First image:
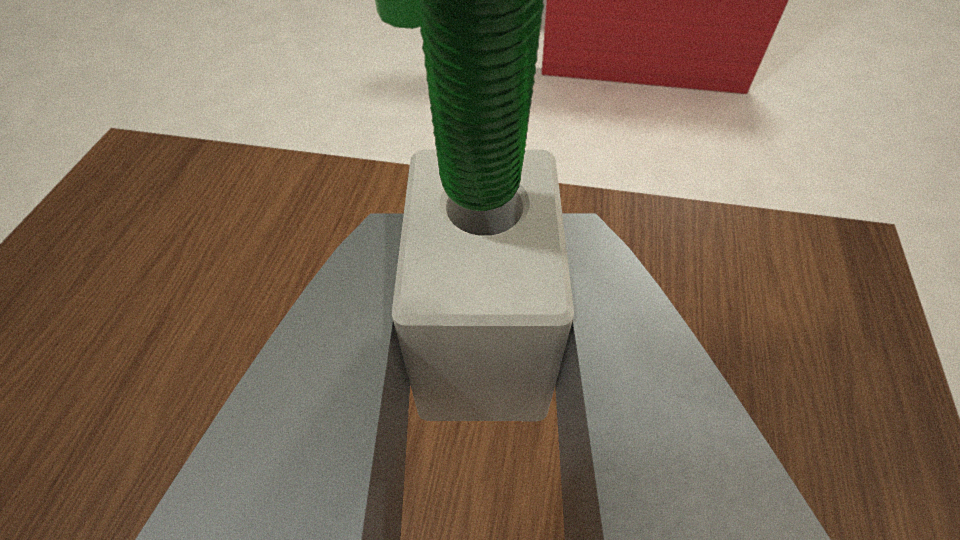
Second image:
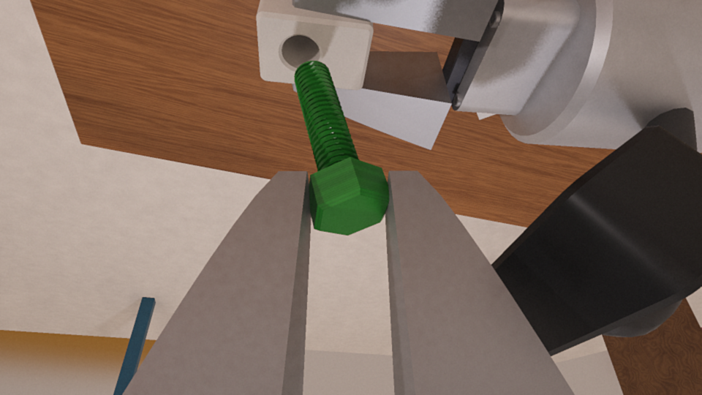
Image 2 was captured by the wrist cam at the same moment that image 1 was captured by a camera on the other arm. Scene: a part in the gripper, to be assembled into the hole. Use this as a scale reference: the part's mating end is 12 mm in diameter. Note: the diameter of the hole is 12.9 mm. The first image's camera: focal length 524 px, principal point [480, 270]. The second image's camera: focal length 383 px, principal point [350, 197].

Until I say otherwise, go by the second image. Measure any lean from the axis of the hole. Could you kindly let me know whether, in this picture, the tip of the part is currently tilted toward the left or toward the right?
The tip is tilted toward the left.
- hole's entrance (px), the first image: [484, 202]
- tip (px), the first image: [480, 177]
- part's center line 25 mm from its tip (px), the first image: [480, 42]
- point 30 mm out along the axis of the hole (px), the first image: [485, 25]
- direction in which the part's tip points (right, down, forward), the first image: [0.00, 0.38, 0.92]
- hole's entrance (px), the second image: [300, 54]
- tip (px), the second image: [311, 75]
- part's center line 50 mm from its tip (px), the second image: [348, 201]
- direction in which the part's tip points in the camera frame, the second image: [-0.24, -0.81, 0.53]
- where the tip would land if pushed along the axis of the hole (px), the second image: [313, 57]
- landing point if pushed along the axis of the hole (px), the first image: [480, 221]

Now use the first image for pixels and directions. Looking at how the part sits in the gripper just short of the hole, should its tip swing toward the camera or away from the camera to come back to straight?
Its tip should swing 14° toward the camera.
